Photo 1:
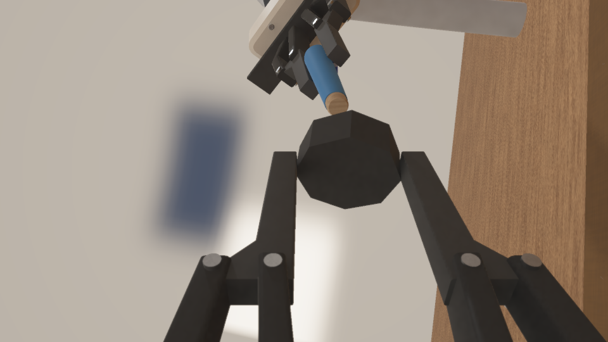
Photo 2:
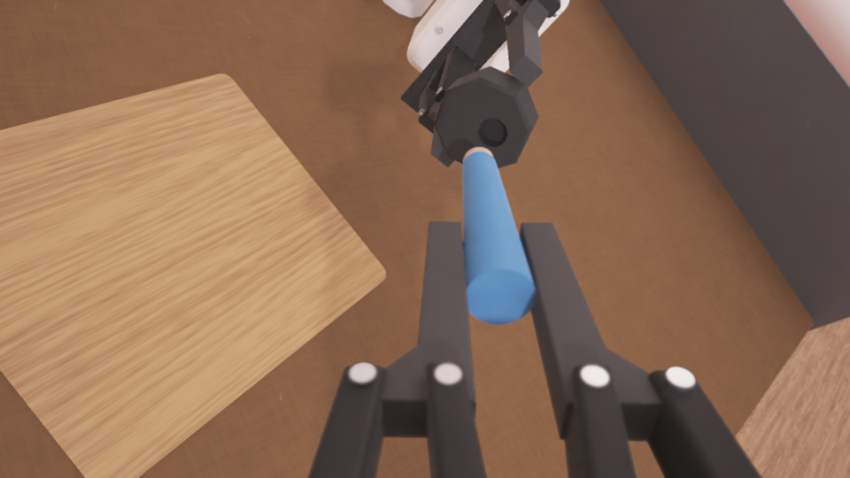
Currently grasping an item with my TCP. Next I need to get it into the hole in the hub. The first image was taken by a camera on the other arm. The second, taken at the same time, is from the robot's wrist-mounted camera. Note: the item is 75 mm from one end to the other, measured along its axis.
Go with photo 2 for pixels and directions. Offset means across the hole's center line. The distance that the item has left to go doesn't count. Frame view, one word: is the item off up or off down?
up
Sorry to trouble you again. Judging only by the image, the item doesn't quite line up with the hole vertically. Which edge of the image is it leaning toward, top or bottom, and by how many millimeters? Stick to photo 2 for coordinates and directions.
Top, 3 mm
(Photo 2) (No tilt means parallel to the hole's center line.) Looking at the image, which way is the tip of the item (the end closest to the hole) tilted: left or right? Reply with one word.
left
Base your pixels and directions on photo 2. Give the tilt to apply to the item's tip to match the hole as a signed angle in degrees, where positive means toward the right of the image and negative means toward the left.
+19.1°
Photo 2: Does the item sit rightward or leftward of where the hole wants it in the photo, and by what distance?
Rightward, 3 mm
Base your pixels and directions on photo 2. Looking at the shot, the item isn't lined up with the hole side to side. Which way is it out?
Right
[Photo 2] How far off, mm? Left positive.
-3 mm
